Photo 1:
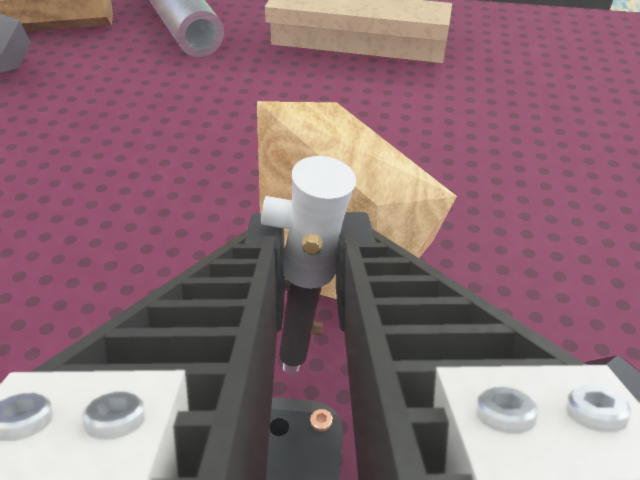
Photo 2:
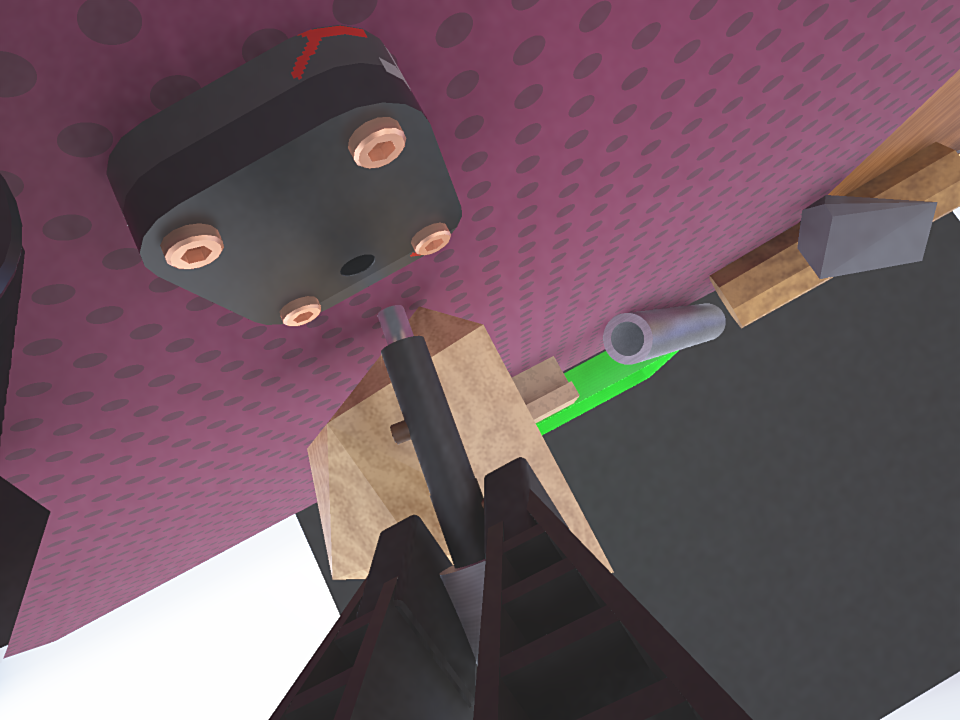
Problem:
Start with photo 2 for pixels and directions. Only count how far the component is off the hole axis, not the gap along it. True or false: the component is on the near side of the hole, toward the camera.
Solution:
False
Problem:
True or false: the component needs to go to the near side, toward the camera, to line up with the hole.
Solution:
True
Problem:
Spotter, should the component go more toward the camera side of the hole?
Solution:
Yes
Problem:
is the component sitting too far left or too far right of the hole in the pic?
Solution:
too far right
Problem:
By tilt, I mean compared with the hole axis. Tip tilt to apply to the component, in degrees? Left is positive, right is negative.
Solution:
+7°
